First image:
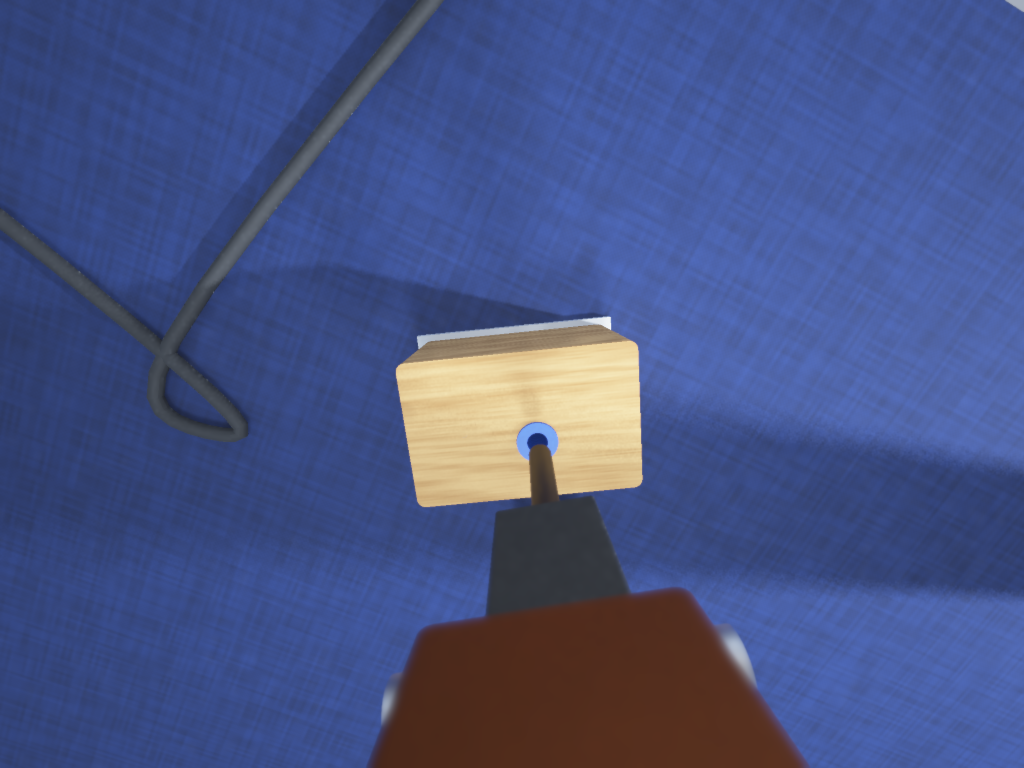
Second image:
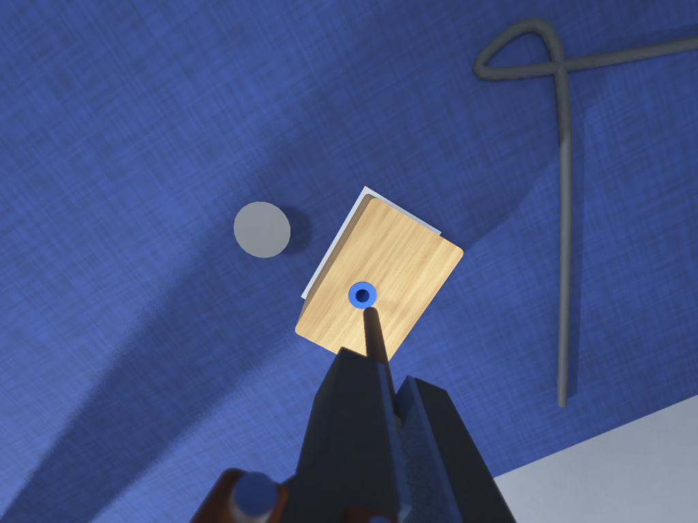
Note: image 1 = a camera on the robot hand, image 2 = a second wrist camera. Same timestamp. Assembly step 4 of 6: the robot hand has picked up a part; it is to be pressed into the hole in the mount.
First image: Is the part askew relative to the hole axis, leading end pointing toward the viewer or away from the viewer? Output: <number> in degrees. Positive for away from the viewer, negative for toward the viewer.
-1.7

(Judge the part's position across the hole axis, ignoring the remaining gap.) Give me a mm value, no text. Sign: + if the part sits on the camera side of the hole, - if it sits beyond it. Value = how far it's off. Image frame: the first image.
3.0

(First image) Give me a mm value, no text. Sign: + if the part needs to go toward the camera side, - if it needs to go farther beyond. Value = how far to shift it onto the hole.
-3.0
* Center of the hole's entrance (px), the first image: (537, 442)
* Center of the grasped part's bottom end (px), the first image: (540, 454)
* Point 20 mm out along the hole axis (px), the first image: (542, 468)
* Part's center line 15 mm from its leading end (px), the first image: (542, 479)
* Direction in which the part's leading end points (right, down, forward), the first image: [0.01, -0.27, 0.96]
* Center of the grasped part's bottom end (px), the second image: (370, 313)
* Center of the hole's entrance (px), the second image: (362, 295)
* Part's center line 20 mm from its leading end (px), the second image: (373, 335)
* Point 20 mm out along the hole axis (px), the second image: (364, 313)
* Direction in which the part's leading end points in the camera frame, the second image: [0.01, -0.22, 0.97]
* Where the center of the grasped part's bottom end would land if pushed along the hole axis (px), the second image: (367, 298)
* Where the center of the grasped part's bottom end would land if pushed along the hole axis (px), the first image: (536, 434)
